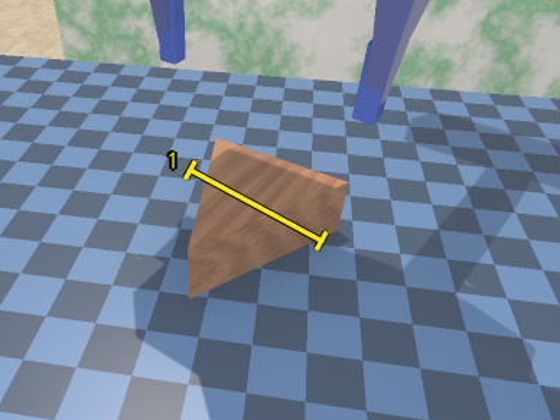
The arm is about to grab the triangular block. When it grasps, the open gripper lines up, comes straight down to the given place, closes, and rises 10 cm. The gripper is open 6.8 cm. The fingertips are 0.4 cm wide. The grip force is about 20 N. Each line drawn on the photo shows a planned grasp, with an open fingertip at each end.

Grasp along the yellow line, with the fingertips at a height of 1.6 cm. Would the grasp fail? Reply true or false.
false
